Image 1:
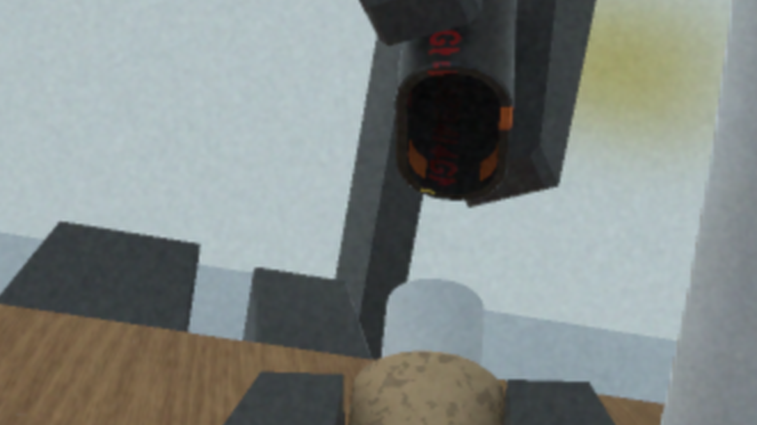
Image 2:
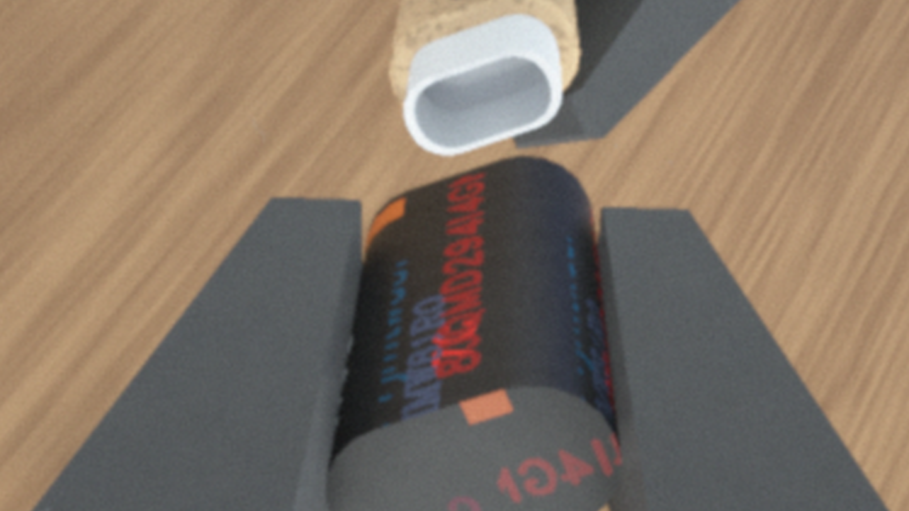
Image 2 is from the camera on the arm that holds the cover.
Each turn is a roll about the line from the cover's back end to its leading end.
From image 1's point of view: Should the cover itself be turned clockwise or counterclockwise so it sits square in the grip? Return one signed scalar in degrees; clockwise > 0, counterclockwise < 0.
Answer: -22
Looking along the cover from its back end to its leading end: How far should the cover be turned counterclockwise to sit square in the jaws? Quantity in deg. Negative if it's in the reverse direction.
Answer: -22
